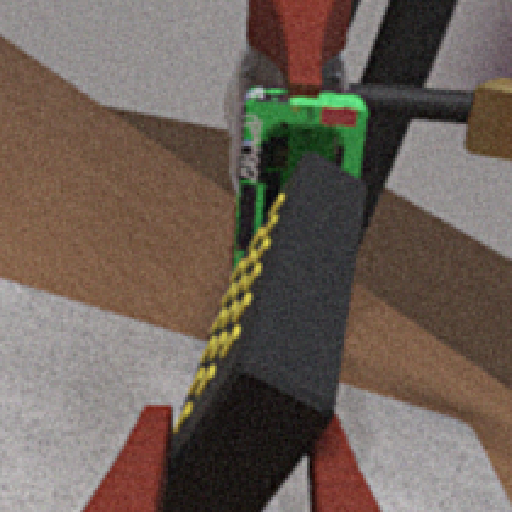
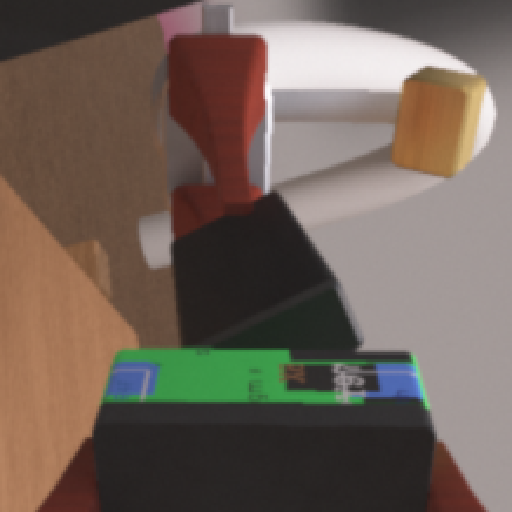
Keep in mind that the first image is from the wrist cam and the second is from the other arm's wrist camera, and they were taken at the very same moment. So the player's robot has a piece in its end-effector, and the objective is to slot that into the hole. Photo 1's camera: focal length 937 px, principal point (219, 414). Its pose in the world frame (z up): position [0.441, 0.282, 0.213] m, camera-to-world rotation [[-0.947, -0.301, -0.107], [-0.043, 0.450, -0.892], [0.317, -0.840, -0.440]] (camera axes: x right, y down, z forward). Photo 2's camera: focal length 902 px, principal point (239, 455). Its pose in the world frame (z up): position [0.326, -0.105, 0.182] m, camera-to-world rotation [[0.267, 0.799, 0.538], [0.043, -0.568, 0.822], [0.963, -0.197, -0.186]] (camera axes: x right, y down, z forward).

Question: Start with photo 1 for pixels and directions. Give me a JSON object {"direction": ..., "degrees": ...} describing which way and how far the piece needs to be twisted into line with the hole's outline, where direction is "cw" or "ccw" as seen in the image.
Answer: {"direction": "ccw", "degrees": 25}
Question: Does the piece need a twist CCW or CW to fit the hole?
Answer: It needs a 25° twist CCW.
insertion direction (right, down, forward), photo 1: [0.05, -0.46, 0.88]
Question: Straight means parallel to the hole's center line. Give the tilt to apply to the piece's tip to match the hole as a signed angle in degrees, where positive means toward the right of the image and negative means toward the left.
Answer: -8°
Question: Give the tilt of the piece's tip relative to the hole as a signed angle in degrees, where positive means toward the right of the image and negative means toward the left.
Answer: +8°
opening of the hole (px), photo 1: (297, 203)
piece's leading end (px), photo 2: (273, 351)
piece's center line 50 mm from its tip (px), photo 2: (249, 282)
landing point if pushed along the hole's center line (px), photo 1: (295, 195)
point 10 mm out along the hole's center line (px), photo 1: (298, 213)
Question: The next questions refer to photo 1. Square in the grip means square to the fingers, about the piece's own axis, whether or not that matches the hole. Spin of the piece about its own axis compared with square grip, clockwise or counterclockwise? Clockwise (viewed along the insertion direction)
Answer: clockwise
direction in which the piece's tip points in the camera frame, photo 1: [0.18, -0.55, 0.81]
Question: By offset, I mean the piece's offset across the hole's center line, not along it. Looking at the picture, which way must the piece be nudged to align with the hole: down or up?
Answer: Down
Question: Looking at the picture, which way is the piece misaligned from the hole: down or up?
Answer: Up
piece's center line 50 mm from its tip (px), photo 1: (271, 329)
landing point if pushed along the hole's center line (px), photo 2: (274, 430)
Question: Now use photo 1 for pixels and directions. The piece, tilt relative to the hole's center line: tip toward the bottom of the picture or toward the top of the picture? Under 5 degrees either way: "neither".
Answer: up
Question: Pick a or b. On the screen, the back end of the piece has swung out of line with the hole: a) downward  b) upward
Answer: a
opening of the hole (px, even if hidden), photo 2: (263, 427)
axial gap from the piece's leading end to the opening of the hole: 30.6 mm
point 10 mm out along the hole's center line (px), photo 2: (263, 399)
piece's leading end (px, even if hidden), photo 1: (298, 228)
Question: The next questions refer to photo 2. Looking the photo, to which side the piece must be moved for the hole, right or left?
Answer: Left
